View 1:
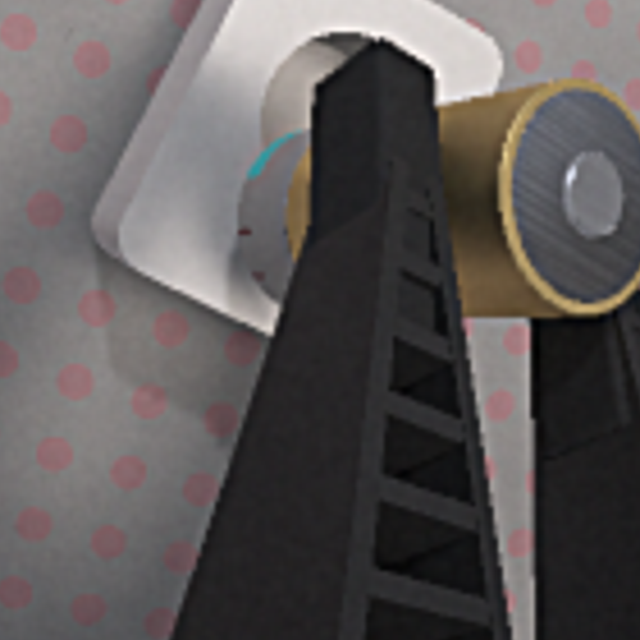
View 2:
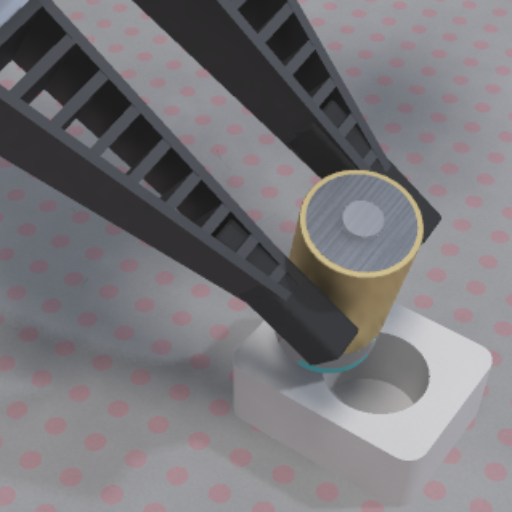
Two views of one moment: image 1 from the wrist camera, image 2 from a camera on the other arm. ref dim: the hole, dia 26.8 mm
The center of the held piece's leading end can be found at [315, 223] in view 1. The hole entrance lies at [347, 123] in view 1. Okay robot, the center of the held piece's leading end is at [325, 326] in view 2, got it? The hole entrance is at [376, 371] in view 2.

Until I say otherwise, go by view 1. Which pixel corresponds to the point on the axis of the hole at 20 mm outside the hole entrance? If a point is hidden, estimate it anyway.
[405, 123]

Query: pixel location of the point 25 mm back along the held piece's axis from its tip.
[435, 212]

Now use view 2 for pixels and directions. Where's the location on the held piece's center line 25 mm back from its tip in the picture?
[341, 279]

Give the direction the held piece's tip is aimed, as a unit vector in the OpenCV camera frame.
[-0.07, 0.38, 0.92]

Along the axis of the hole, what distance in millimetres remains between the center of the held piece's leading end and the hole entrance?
6.4 mm

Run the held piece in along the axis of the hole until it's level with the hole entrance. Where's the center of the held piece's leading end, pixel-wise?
[323, 343]

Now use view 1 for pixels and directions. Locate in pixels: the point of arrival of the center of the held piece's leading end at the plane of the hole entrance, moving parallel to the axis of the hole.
[299, 219]

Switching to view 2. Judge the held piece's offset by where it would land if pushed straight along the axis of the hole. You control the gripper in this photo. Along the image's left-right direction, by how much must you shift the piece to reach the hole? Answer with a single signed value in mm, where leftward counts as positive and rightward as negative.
-14.0 mm

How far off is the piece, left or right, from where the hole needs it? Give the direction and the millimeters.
14.0 mm left

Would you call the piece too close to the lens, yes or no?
No

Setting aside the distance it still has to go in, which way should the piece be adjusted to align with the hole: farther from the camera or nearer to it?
Nearer

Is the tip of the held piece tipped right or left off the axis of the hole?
left

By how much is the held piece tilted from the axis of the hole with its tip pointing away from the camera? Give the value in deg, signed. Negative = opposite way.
15

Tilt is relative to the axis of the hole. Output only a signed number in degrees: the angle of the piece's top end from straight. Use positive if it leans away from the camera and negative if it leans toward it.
-15
